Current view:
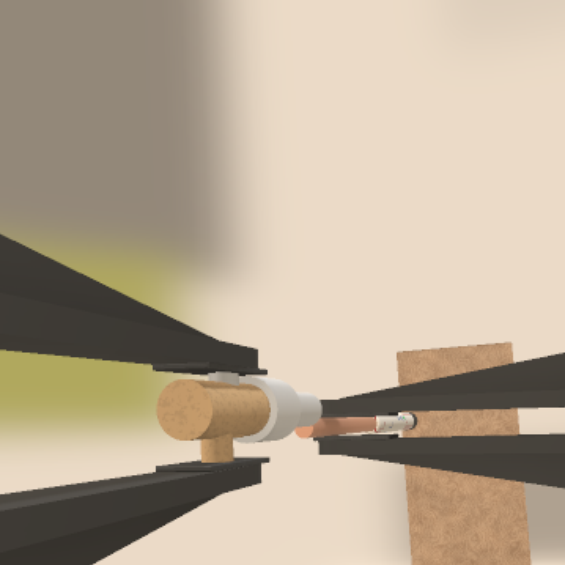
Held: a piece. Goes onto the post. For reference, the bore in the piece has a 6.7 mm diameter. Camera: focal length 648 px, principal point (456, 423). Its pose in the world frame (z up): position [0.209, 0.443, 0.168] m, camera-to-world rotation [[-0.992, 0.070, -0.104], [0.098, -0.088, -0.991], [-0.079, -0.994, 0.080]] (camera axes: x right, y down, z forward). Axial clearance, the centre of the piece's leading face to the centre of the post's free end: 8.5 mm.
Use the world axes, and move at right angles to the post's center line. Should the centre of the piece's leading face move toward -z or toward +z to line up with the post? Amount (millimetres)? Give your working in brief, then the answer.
Move toward the bottom of the picture ≈ 6.0 mm, along [0.03, -0.10, -0.99]
Move away from the viewer ≈ 5.0 mm, along [0.96, -0.29, 0.06]
z: 6.0 × -0.99 + 5.0 × 0.06 = -5.6 mm
Answer: 5.6 mm -z

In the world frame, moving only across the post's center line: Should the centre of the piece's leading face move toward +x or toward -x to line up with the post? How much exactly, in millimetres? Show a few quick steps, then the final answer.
Move toward the bottom of the picture ≈ 6.0 mm, along [0.03, -0.10, -0.99]
Move away from the viewer ≈ 5.0 mm, along [0.96, -0.29, 0.06]
x: 6.0 × 0.03 + 5.0 × 0.96 = 5.0 mm
Answer: 5.0 mm +x

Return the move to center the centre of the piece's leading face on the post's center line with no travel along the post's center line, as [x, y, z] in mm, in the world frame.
[5.0, -2.0, -5.7]

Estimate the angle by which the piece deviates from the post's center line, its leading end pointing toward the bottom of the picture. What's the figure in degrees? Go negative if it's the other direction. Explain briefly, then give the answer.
Leading end at (306, 409)
50 mm back along its center line: (218, 409)
If it were straight, that would be at (218, 409)
The difference has a component of 0.0 px toward the bottom of the picture
At about 4.25 px/mm, that's 0.0 / 4.25 = 0.0 mm
Its back end leans asin(0.0 / 50) = 0° that way
Answer: 0

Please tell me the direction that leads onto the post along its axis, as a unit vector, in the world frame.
[-0.29, -0.95, 0.09]

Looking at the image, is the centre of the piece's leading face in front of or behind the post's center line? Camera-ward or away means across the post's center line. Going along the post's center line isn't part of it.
In front

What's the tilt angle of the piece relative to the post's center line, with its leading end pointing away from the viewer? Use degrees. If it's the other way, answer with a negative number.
0

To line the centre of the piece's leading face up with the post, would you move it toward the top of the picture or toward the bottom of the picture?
Down

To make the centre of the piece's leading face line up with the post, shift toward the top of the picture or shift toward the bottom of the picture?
Down
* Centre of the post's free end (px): (303, 428)
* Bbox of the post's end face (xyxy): [294, 418, 312, 438]
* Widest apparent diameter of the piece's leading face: 34 px
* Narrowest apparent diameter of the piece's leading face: 31 px
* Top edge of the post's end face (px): (303, 418)
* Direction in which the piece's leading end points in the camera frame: [0.19, -0.02, 0.98]
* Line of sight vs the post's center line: 24 deg
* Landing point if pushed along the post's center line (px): (317, 409)
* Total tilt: 0 deg
